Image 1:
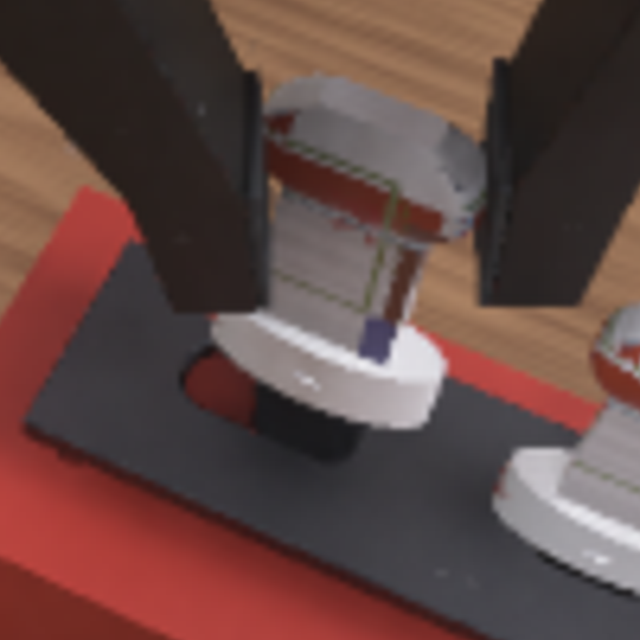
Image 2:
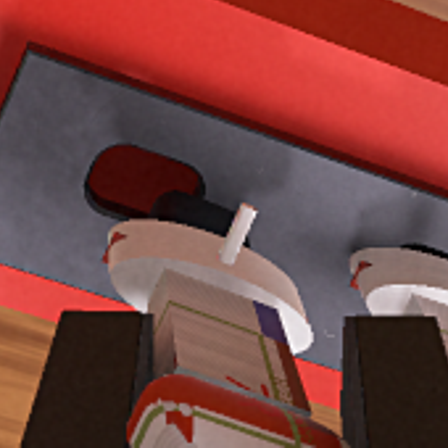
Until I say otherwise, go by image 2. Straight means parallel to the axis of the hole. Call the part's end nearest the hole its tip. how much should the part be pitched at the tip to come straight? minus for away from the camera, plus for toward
+3°
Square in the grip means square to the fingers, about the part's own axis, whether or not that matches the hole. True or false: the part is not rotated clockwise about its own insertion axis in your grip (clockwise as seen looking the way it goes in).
False
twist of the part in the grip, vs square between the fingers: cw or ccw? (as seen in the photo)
cw
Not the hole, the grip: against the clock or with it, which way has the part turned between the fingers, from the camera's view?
with
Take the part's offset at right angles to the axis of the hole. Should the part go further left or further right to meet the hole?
left
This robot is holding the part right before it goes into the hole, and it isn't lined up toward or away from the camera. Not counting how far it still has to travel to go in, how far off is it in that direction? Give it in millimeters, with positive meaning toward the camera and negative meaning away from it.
-7.1 mm
